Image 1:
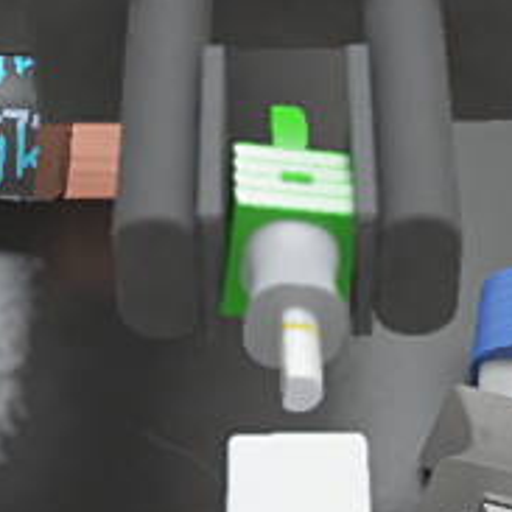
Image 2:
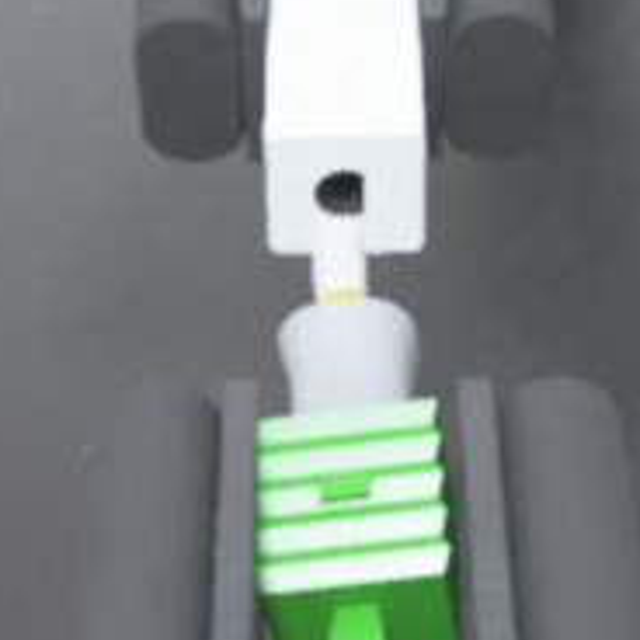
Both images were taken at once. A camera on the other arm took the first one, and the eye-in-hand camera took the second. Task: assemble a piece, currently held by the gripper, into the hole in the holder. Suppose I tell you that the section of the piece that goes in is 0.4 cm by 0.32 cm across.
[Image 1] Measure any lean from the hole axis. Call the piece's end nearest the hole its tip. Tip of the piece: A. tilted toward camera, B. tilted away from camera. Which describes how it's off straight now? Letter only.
A
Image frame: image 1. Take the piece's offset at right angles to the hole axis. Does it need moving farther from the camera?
Yes.
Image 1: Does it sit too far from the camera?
No.
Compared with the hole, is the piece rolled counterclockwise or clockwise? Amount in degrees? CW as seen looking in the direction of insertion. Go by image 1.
8° counterclockwise
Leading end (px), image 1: [298, 393]
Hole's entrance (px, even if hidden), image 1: [297, 483]
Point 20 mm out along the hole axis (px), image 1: [295, 323]
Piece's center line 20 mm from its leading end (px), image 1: [289, 263]
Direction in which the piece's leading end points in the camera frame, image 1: [0.04, 0.58, -0.81]
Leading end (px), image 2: [343, 236]
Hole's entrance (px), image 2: [345, 194]
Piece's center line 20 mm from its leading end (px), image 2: [356, 476]
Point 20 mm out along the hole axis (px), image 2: [348, 397]
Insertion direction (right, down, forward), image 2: [-0.01, -0.65, 0.76]
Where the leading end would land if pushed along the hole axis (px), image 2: [342, 162]
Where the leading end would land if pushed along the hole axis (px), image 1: [300, 458]
